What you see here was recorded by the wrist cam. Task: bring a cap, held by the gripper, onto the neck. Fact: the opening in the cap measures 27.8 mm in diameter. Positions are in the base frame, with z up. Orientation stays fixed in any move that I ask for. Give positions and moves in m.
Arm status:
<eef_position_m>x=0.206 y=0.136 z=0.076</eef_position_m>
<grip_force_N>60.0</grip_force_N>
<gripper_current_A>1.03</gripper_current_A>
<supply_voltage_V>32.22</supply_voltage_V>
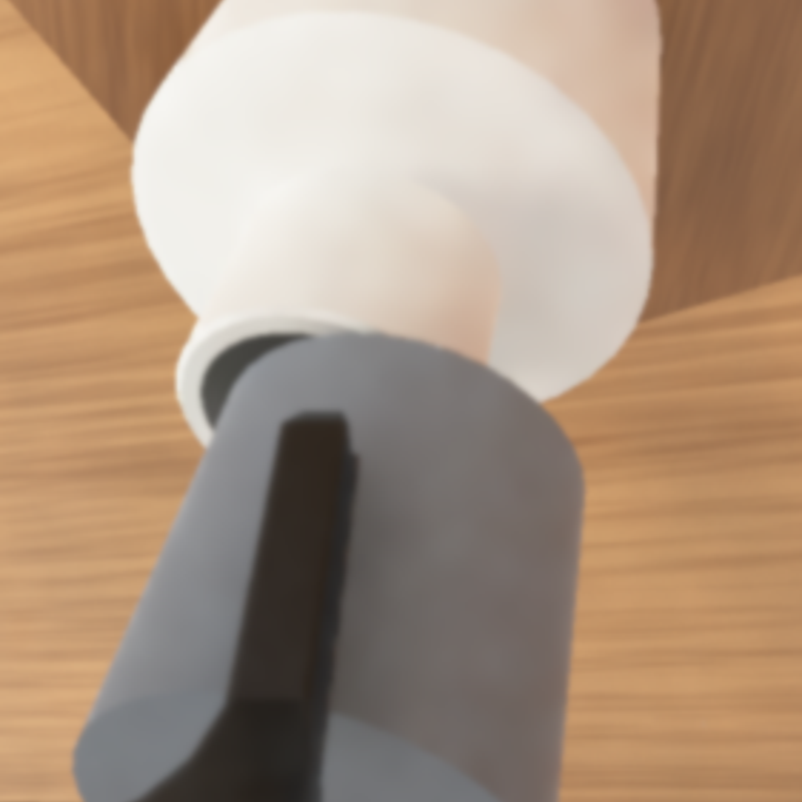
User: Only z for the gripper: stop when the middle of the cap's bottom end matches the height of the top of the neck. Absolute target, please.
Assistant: x=0.206 y=0.136 z=0.076

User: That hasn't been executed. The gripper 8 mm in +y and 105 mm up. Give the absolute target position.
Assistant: x=0.206 y=0.144 z=0.181
